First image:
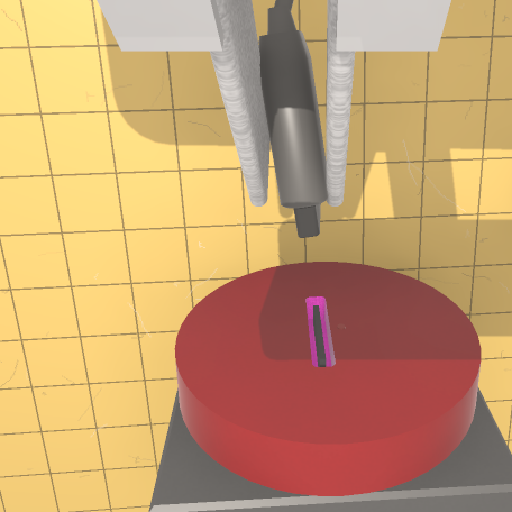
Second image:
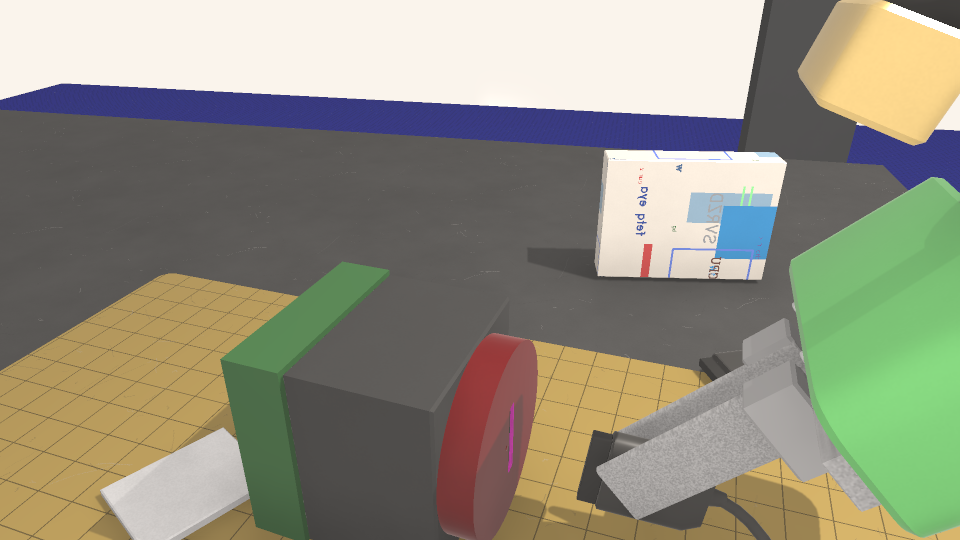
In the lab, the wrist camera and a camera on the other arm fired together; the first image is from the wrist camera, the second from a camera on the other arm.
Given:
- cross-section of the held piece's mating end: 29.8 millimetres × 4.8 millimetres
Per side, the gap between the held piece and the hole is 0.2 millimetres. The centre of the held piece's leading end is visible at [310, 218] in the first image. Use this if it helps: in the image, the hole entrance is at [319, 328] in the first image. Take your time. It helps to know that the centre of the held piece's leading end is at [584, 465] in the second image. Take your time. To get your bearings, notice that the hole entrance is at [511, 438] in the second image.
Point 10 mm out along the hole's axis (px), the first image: [319, 293]
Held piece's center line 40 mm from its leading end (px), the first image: [285, 52]
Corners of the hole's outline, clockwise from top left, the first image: [305, 297], [325, 296], [336, 366], [312, 367]
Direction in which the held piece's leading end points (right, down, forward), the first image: [0.14, 0.97, 0.21]
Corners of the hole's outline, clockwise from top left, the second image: [514, 401], [512, 464], [508, 474], [509, 409]
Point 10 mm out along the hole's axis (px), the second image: [537, 444]
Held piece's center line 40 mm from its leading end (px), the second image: [696, 493]
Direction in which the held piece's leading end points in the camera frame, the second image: [-0.97, -0.21, 0.13]
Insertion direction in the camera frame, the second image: [-0.94, -0.16, 0.31]
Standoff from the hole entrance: 27.6 mm
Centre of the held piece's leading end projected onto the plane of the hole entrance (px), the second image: [512, 446]
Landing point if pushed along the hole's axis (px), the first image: [310, 316]
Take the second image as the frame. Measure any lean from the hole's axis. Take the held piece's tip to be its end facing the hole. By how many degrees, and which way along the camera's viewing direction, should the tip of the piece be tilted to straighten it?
10.8° away from the camera
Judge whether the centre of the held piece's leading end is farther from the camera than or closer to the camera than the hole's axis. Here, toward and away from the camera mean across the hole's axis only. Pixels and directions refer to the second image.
Farther
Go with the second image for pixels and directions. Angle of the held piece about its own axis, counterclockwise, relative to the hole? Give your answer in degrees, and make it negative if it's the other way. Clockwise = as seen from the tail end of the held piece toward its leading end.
-4.5
